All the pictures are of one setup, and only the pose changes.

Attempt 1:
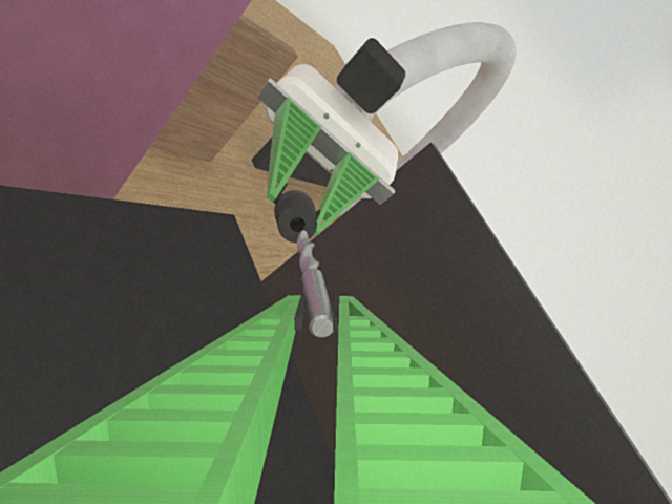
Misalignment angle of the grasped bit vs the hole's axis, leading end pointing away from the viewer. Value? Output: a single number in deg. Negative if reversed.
-0.4
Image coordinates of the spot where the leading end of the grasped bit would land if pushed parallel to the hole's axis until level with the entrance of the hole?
(301, 224)
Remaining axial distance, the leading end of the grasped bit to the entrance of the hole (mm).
22 mm

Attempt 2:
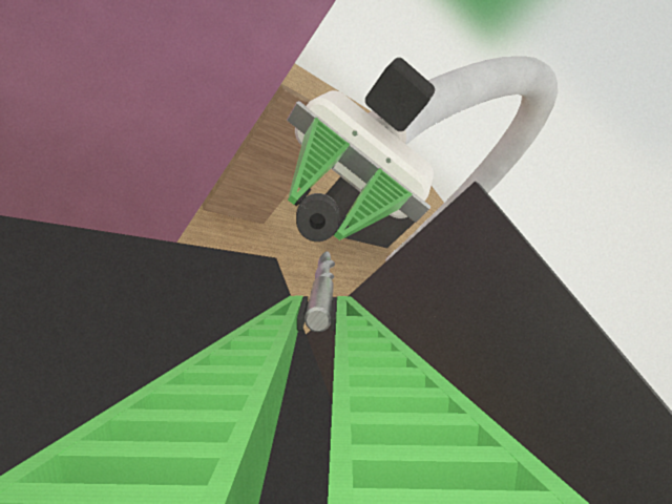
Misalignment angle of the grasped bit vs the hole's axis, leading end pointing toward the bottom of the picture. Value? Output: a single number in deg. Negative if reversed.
0.0
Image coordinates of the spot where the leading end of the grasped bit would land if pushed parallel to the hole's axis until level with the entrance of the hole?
(327, 255)
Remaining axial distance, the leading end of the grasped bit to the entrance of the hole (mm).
Unclear from nearly end-on: probably 0 to 16 mm. A look from the side would settle it.

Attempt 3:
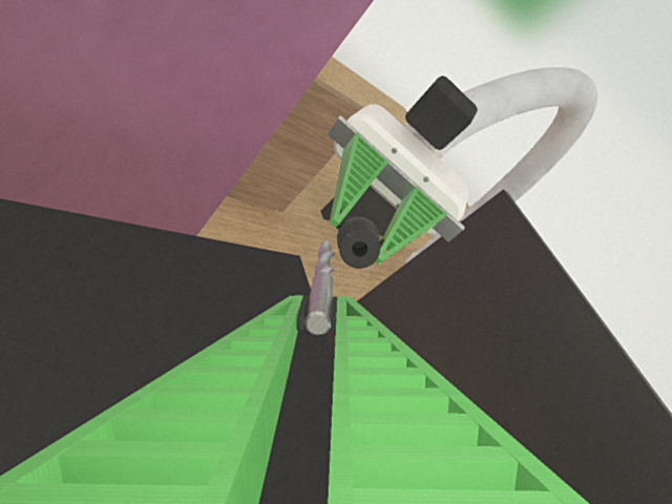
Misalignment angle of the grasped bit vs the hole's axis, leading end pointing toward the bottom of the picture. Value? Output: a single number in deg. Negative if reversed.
-3.5
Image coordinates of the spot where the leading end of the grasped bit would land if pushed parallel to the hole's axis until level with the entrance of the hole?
(327, 243)
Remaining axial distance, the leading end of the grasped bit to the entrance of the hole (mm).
Unclear from nearly end-on: probably 0 to 18 mm. A look from the side would settle it.

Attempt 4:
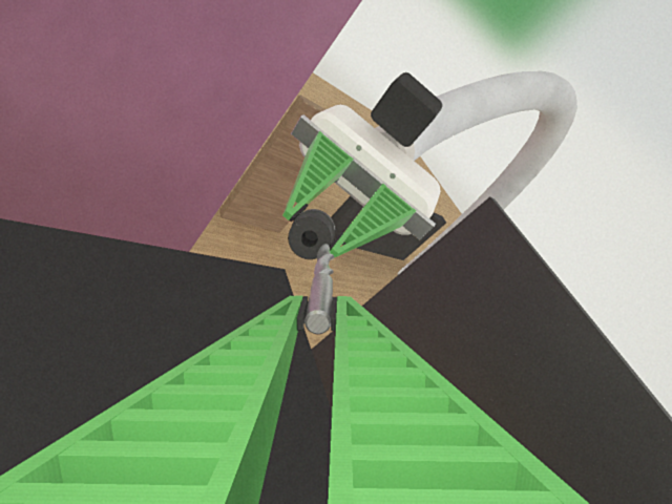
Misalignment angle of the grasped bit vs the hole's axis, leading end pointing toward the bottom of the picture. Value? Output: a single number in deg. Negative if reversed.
-5.3
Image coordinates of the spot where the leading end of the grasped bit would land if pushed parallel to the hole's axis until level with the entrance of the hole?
(326, 251)
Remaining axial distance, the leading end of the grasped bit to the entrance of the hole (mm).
Unclear from nearly end-on: probably 0 to 8 mm. A look from the side would settle it.

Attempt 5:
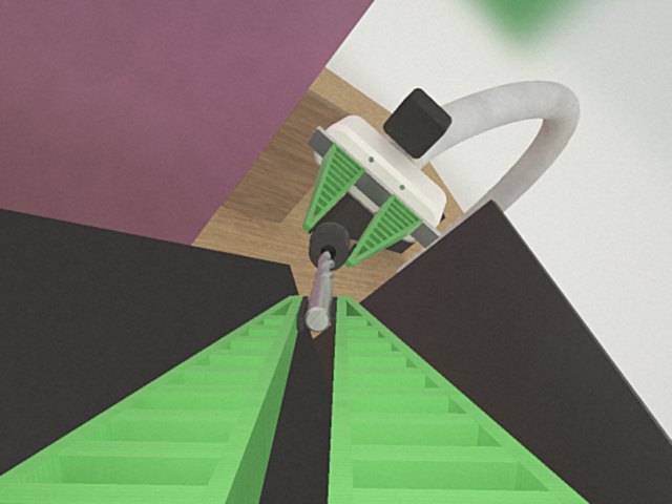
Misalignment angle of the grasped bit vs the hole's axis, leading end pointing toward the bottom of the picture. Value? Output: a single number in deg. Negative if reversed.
0.0
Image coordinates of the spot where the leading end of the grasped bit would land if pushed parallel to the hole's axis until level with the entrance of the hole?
(328, 252)
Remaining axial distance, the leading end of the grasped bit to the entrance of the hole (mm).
Unclear from nearly end-on: probably 2 to 24 mm. A look from the side would settle it.
